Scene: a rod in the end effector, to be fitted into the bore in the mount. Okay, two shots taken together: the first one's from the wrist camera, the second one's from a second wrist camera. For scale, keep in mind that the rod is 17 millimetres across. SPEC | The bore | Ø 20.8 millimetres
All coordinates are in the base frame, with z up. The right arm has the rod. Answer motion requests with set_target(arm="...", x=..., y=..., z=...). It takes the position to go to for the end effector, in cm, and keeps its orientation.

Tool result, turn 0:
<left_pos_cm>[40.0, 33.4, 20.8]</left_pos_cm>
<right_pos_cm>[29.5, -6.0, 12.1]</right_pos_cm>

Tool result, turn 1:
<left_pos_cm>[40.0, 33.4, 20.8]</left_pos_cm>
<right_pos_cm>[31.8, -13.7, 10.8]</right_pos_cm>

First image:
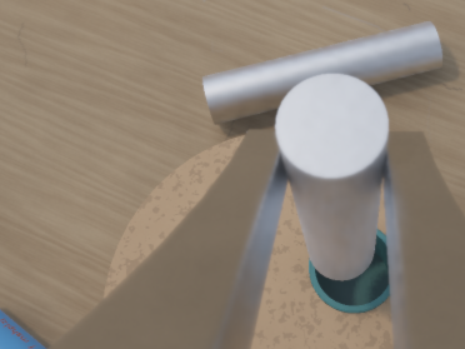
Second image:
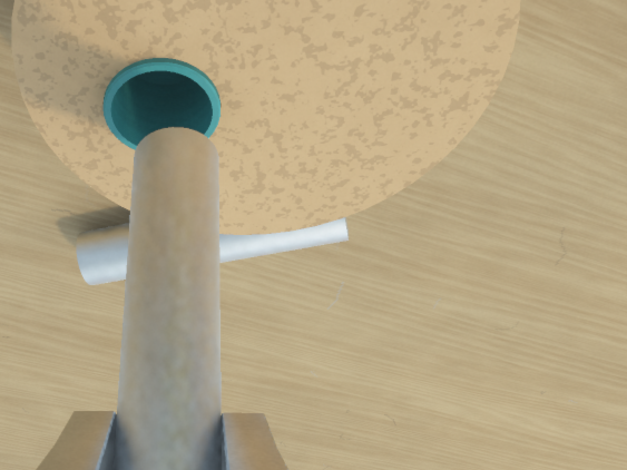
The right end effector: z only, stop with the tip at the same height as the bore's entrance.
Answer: set_target(arm="right", x=31.8, y=-13.7, z=9.7)
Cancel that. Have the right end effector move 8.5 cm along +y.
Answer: set_target(arm="right", x=31.8, y=-5.2, z=10.8)
